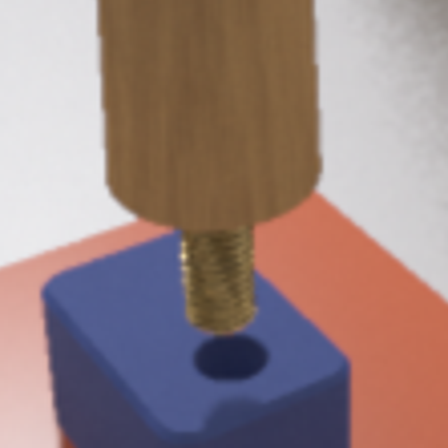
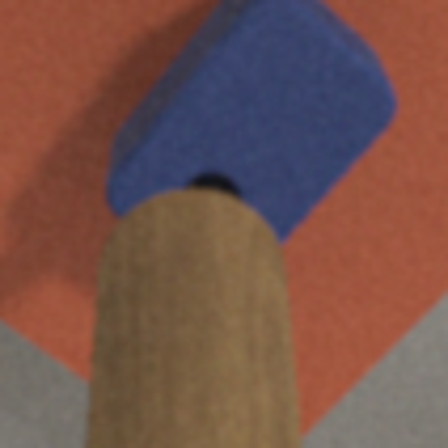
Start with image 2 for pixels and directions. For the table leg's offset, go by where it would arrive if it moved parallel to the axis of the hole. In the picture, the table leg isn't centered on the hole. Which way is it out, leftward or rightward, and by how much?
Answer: Leftward, 3 mm
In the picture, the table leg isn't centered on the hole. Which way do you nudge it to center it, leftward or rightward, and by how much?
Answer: Rightward, 3 mm
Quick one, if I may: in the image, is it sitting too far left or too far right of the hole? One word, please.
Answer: left
